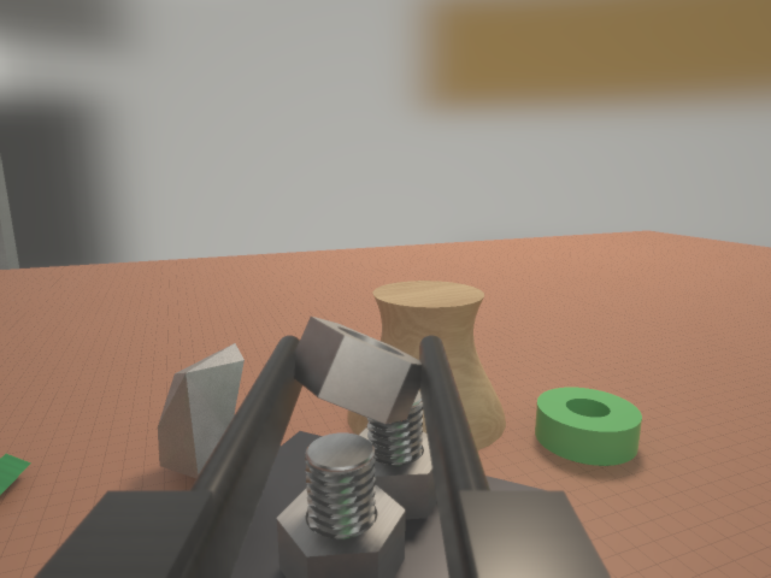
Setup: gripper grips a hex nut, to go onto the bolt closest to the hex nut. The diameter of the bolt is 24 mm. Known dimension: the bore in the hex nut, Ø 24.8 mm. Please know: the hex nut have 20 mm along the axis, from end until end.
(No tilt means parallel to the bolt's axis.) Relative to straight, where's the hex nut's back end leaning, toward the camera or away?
It's leaning away from the camera.
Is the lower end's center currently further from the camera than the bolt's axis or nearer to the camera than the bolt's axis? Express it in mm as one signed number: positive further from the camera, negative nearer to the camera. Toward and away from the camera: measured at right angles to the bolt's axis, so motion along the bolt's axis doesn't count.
5.7
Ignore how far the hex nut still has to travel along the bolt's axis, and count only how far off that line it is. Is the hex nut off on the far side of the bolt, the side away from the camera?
Yes
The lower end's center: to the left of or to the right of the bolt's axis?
right
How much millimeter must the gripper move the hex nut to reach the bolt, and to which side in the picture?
2.7 mm to the left
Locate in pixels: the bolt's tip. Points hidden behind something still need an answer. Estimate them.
(340, 449)
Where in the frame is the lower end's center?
(347, 396)
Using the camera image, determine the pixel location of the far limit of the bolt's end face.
(340, 432)
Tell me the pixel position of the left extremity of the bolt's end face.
(307, 450)
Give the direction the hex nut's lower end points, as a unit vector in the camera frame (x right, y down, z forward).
[-0.40, 0.92, -0.03]
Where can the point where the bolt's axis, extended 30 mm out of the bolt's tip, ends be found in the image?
(338, 365)
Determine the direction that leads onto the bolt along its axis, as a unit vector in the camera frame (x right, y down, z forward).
[0.00, 0.97, 0.23]
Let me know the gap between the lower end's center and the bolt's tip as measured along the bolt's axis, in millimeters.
16.2
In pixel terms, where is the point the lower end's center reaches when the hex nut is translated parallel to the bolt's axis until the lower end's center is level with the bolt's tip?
(348, 440)
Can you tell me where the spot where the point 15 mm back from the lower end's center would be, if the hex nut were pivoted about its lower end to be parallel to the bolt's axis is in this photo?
(346, 355)
